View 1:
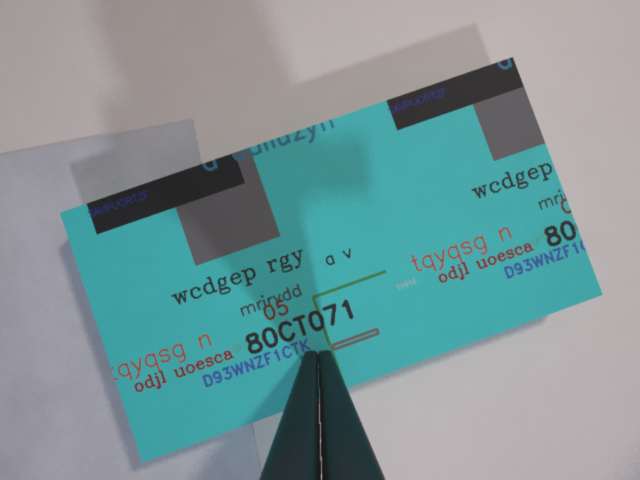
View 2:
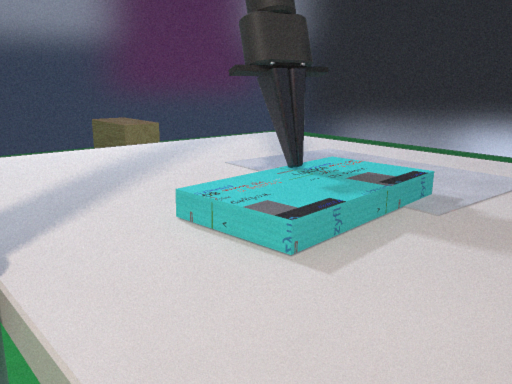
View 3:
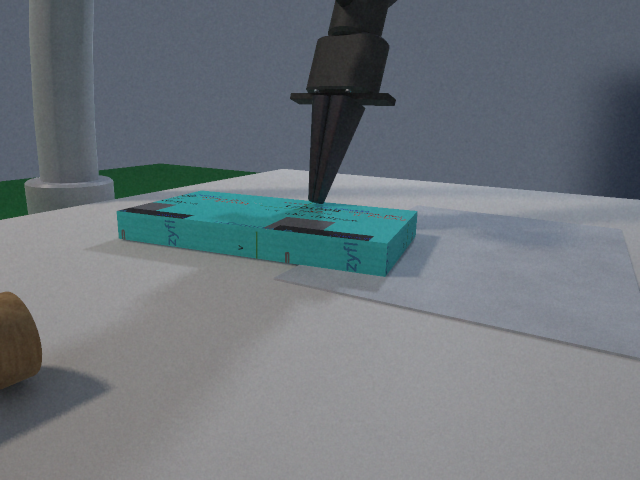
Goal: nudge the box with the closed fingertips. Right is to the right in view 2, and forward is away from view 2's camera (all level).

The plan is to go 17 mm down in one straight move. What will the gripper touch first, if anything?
The box
